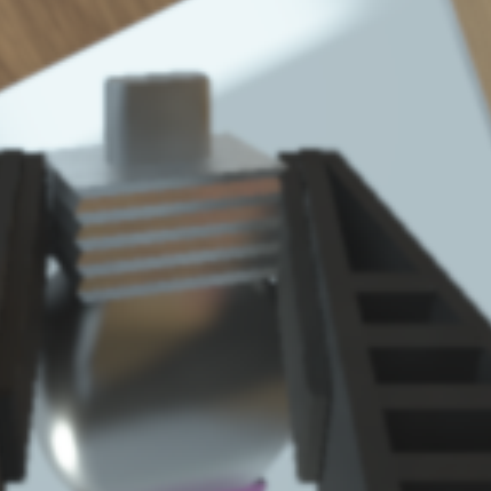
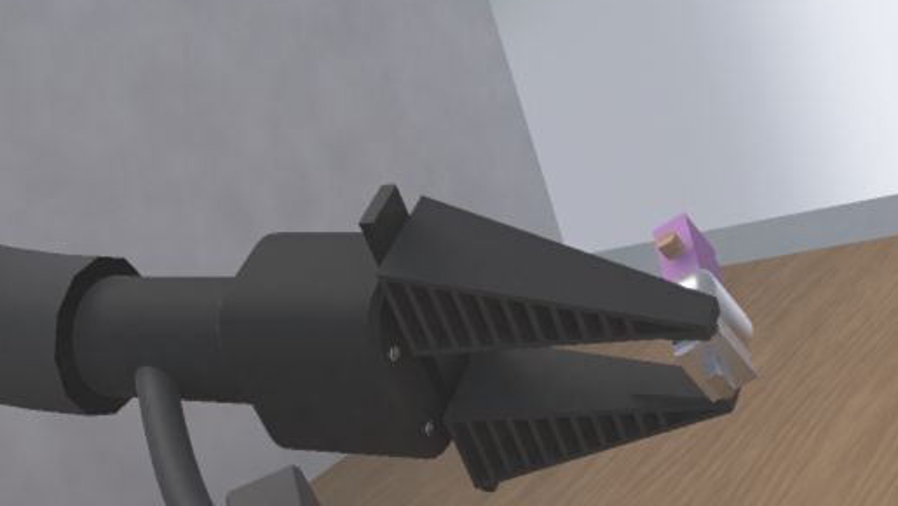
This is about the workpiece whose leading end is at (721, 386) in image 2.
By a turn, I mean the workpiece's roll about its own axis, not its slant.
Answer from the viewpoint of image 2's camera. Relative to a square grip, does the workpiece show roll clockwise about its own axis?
No
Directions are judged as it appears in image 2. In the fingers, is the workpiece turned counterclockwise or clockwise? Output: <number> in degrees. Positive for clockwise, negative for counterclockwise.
-18
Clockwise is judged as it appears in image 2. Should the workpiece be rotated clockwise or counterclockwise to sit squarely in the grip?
Clockwise
